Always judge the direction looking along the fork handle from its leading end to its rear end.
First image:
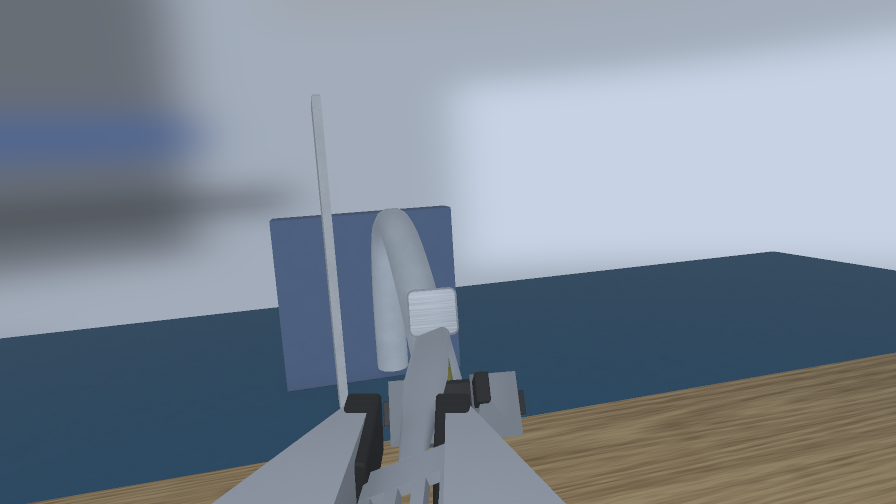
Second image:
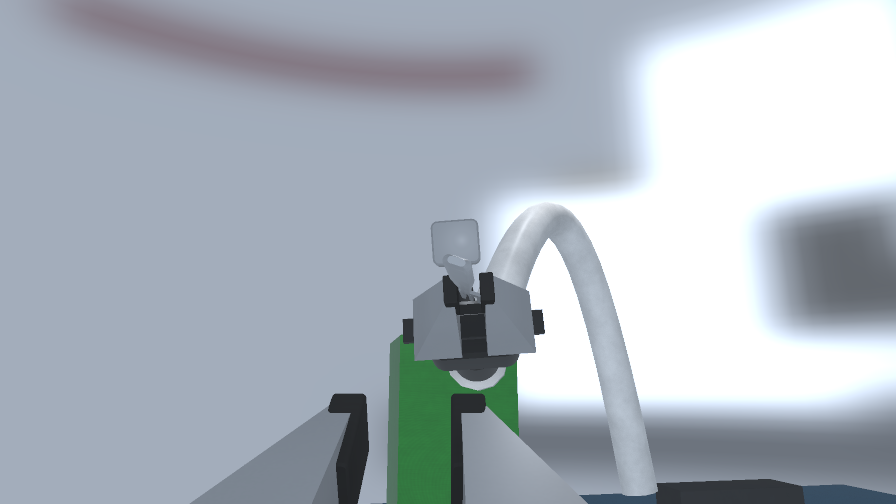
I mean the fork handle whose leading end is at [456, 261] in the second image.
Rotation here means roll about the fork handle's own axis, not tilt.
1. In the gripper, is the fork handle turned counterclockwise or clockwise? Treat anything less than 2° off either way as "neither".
Clockwise
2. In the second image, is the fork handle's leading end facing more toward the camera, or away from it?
Toward
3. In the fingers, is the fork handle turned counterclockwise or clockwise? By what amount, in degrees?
Clockwise, 22°
